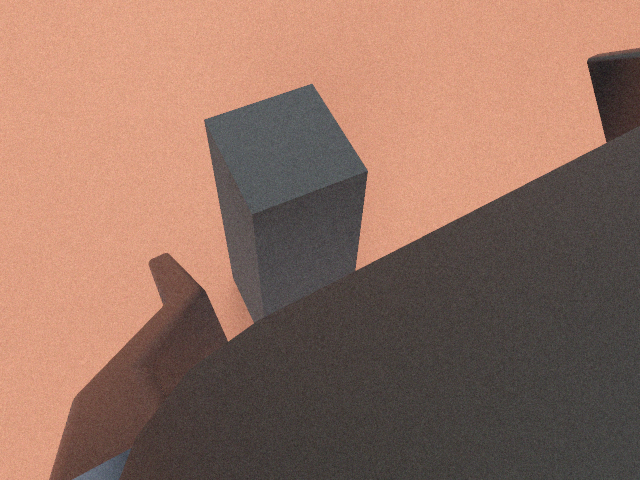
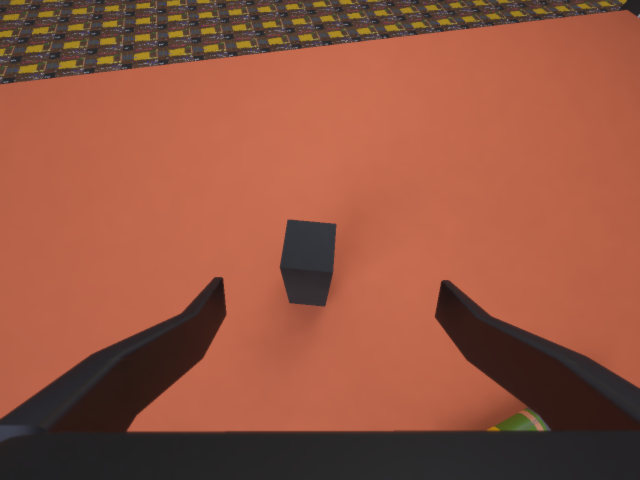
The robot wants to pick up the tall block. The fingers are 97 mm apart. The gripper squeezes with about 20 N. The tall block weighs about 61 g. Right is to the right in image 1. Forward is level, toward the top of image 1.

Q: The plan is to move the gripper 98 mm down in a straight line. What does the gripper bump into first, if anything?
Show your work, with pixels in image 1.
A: Path of the gripper's tip: [413, 192] to [372, 371]
Height above the table: 93 mm to -5 mm
After 86 mm, a finger hits the table at [236, 470].
Answer: The table
